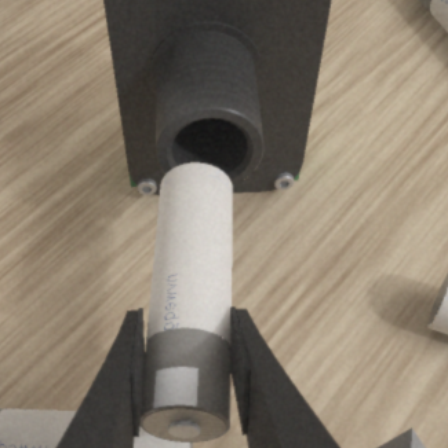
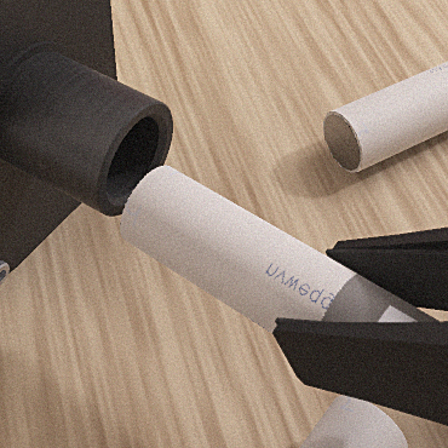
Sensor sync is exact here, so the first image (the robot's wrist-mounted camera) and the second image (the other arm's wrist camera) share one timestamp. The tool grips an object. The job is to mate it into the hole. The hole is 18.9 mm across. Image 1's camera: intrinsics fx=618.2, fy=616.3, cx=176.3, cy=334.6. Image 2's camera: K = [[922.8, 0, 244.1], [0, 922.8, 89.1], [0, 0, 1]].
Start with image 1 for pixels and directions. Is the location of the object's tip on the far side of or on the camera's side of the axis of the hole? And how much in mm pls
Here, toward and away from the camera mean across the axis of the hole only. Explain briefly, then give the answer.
Image 1: leading end at (196, 189), hole at (209, 153)
Image 2: leading end at (147, 203), hole at (137, 160)
Let g be the gap along the axis, d the offset away from image 1's camera, and s the offset to the right in image 1
s ≈ -3.8 mm
In image 1 it looks 8.5 mm out along the axis: 0.67 g + 0.74 d + 0.01 s = 8.5
In image 2 it looks 6.0 mm out along the axis: 0.9 g + 0.36 d + 0.25 s = 6.0
Solving: g = 4.9 mm, d = 7.1 mm
Answer: 7.1 mm to the far side
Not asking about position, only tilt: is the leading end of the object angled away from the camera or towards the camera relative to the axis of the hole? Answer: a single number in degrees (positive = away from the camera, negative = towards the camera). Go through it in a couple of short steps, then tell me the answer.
Leading end at (196, 189)
50 mm back along its center line: (187, 360)
If it were straight, that would be at (203, 361)
The difference has a component of 1.0 px towards the camera
At about 2.29 px/mm, that's 1.0 / 2.29 = 0.4 mm
Its tail end leans asin(0.4 / 50) = 0° that way
Answer: 0
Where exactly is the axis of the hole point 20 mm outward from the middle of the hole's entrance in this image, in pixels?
(213, 213)
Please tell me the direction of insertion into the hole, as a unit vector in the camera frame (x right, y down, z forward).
[-0.01, -0.85, 0.52]
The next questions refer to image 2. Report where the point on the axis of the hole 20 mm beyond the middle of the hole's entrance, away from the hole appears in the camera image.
(216, 199)
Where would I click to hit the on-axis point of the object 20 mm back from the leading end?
(222, 248)
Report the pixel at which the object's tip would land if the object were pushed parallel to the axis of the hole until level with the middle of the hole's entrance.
(129, 193)
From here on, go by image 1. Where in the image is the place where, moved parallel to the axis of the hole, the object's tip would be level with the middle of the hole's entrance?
(195, 175)
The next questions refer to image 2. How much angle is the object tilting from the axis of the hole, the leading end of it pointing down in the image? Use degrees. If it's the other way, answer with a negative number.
-3
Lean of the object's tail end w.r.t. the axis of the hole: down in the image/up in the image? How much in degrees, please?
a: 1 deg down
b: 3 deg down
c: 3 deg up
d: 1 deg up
b
